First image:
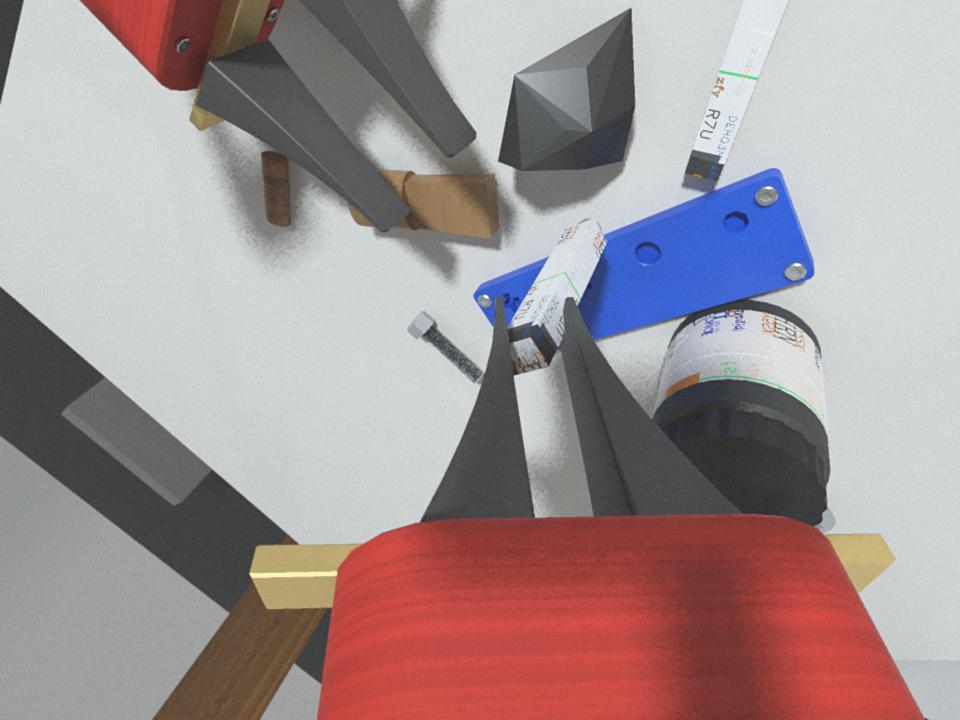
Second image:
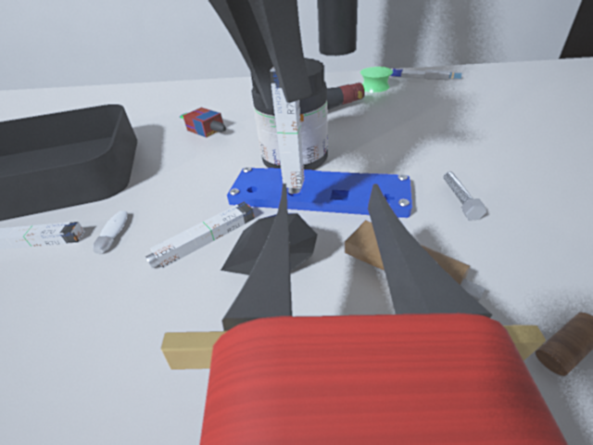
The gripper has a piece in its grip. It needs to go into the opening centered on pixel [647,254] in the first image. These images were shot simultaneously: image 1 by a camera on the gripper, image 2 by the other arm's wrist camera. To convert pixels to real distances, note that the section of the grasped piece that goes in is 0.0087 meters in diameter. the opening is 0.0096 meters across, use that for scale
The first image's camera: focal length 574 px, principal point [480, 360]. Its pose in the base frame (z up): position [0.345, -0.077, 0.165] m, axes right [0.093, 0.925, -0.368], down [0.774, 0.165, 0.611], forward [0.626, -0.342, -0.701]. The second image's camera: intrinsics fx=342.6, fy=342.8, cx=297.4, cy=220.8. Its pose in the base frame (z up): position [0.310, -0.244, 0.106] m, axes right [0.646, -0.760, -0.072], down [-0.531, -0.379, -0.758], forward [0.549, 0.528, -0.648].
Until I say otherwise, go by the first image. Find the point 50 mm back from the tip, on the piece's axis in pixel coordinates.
[549, 305]
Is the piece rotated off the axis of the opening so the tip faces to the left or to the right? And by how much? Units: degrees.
0°
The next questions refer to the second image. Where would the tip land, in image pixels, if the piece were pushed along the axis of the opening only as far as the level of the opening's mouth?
[297, 214]
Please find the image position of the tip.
[294, 189]
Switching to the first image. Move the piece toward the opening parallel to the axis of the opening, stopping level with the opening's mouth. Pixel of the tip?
[602, 204]
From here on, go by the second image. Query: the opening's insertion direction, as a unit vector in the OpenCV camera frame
[0.07, 0.76, 0.65]
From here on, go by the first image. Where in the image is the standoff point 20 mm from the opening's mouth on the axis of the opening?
[638, 280]
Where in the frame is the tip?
[589, 229]
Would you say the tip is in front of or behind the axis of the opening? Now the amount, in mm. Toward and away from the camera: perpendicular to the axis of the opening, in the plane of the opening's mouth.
In front, 13 mm
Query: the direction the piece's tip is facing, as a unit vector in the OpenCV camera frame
[0.37, -0.61, 0.70]
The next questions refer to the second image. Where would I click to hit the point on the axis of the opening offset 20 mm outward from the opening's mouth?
[292, 169]
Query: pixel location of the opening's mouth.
[294, 192]
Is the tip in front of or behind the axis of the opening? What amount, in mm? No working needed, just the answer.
In front, 27 mm
